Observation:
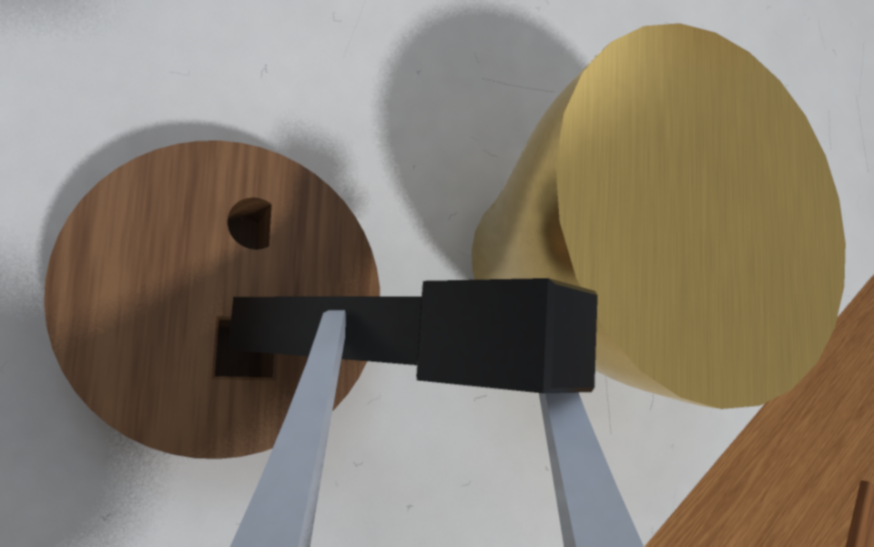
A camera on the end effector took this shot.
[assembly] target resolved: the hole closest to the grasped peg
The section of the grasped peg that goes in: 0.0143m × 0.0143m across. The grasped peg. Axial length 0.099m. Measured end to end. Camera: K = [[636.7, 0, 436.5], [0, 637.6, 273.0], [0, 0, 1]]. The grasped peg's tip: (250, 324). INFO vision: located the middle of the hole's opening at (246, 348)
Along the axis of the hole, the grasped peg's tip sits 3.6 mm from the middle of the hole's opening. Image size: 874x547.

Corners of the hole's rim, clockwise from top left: (219, 318), (276, 322), (273, 377), (214, 376)
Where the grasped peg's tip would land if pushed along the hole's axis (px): (248, 325)
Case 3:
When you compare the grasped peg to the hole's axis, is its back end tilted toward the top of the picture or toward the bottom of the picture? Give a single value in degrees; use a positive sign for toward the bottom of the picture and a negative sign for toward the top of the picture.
5
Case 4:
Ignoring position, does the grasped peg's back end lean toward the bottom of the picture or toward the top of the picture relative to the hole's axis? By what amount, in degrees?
Down, 5°
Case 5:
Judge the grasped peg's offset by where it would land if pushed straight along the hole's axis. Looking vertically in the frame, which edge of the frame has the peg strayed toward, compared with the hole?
The top edge
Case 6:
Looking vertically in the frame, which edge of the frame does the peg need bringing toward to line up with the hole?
The bottom edge
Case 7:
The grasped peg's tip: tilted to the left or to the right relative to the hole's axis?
Left
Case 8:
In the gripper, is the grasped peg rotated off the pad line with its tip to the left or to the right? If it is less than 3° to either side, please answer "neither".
Left
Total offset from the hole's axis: 6.5 mm
